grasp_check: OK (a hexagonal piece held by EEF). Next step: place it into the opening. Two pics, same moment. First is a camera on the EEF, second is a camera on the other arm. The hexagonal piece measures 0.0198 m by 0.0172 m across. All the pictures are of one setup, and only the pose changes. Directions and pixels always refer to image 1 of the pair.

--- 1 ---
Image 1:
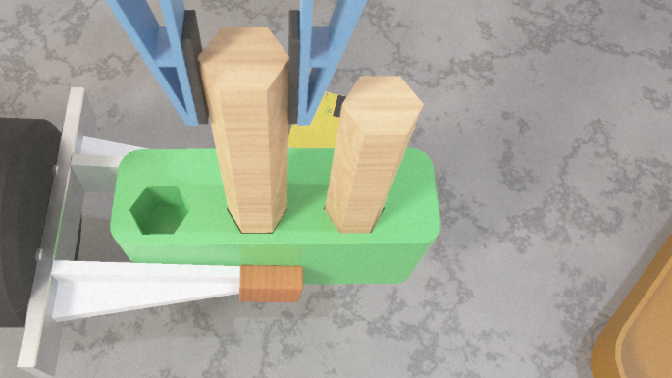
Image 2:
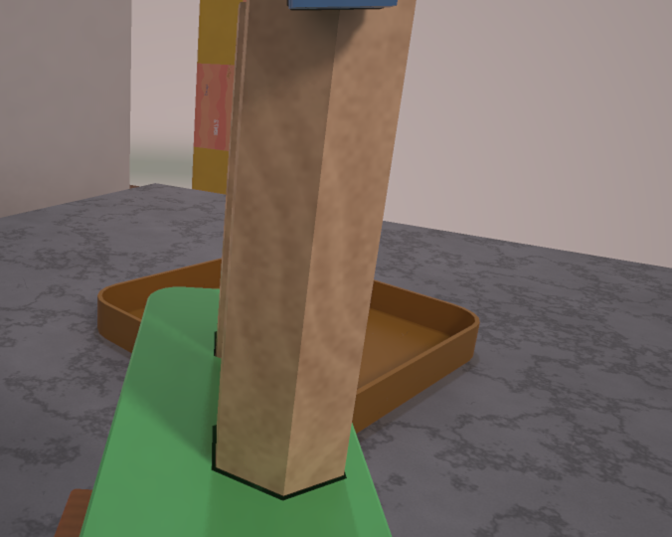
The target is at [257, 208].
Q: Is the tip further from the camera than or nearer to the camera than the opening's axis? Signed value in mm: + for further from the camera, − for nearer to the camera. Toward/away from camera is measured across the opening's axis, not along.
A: -0.1

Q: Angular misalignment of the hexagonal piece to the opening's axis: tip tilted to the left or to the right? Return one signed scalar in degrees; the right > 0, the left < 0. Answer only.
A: -0.2
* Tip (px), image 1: [257, 209]
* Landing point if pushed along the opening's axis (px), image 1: [257, 209]
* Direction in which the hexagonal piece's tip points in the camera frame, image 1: [-0.01, 0.42, 0.91]

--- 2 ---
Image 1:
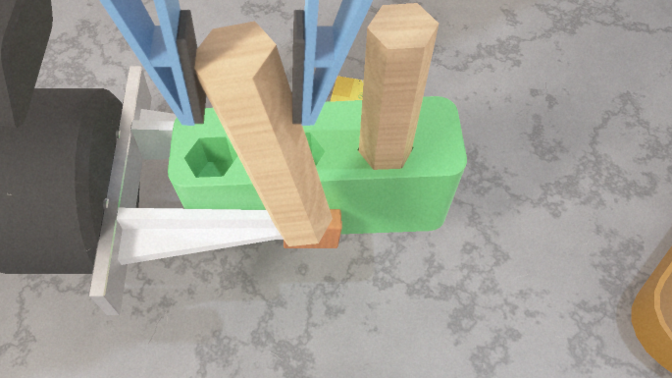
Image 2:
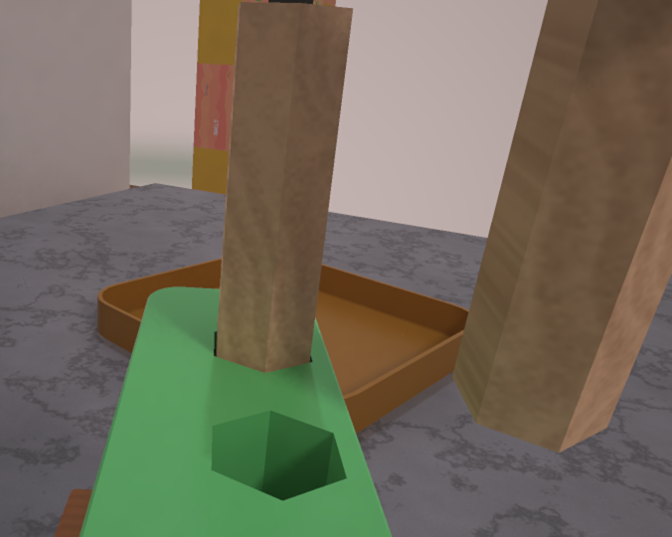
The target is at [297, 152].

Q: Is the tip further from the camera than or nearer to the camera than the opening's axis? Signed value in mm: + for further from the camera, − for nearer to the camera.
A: -34.3

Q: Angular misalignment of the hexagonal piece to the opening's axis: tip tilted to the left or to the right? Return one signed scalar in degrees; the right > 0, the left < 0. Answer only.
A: +8.5
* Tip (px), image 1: [303, 221]
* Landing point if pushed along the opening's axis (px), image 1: [304, 234]
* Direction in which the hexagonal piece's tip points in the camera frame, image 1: [0.22, 0.50, 0.84]
